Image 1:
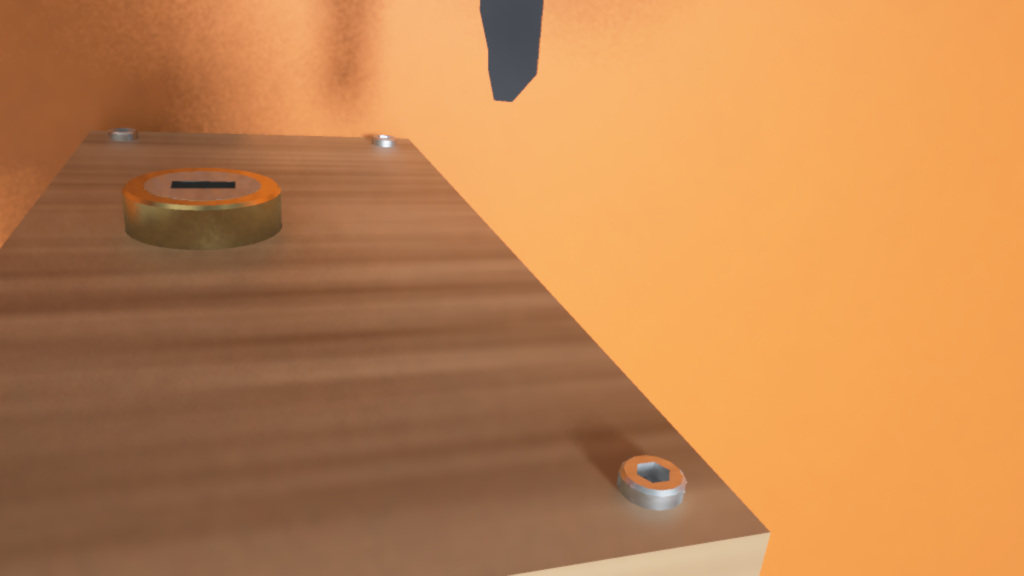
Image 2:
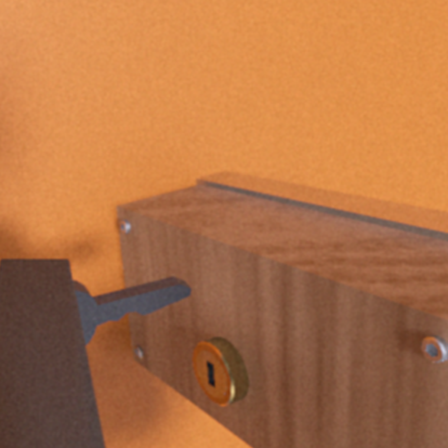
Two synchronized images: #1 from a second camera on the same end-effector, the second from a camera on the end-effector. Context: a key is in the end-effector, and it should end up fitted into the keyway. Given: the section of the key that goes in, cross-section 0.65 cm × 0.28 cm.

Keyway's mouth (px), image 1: (203, 185)
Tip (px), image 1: (504, 100)
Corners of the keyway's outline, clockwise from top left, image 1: (172, 181), (235, 181), (235, 189), (170, 188)
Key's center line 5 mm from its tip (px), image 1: (507, 52)
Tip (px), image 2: (187, 288)
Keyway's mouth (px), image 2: (211, 374)
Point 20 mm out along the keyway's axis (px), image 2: (142, 399)
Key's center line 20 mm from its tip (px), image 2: (101, 310)
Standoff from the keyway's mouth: 13.0 mm
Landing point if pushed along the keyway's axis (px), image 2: (237, 272)
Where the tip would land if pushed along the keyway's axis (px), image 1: (493, 216)
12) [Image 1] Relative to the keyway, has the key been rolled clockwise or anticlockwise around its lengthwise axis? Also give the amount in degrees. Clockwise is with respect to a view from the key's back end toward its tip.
Clockwise, 23 degrees
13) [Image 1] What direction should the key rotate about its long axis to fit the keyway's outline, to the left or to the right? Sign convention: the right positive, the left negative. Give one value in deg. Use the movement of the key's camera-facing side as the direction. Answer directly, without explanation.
23
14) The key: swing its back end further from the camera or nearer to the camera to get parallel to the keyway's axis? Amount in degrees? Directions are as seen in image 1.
Nearer, 4 degrees
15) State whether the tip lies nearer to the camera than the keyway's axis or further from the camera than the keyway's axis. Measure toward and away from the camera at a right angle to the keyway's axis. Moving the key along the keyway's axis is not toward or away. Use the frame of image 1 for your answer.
Nearer
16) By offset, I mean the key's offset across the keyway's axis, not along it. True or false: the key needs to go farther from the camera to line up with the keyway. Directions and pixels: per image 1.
True
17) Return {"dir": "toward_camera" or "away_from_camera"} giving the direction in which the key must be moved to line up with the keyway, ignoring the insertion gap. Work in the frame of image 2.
{"dir": "away_from_camera"}
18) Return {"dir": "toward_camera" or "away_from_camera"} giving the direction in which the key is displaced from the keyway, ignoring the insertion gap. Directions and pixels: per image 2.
{"dir": "toward_camera"}
